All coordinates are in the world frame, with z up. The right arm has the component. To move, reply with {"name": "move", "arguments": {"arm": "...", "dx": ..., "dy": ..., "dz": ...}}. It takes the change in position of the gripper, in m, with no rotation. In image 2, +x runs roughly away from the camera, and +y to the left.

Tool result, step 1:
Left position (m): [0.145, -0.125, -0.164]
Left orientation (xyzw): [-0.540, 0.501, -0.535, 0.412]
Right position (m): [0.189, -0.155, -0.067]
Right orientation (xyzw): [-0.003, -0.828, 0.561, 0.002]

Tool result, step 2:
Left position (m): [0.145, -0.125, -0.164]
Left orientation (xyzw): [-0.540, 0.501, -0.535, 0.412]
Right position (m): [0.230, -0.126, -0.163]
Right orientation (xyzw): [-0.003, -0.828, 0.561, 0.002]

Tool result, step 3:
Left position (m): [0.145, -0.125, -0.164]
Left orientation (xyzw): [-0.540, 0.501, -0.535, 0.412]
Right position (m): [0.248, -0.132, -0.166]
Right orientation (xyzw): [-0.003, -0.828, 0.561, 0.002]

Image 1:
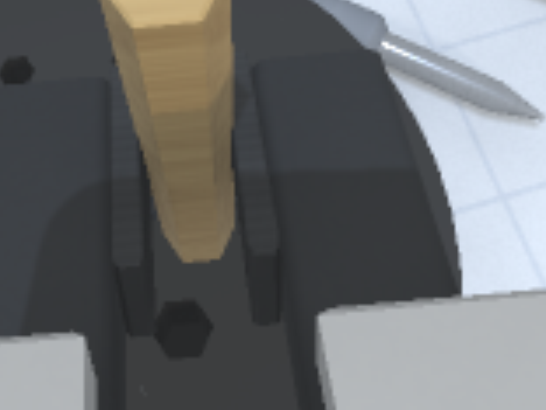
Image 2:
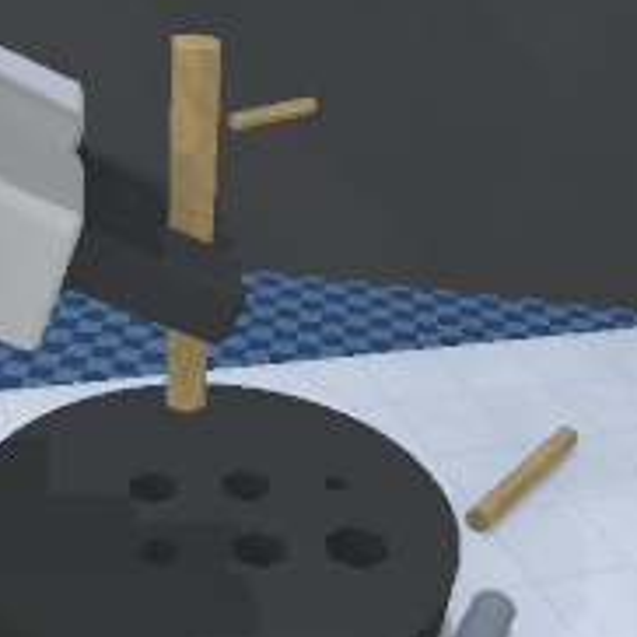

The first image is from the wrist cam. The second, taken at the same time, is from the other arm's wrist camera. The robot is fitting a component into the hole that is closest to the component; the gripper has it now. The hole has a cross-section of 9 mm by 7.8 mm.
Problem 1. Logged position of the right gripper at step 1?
[0.189, -0.155, -0.067]
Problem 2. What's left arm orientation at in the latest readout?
[-0.540, 0.501, -0.535, 0.412]
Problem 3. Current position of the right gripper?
[0.248, -0.132, -0.166]
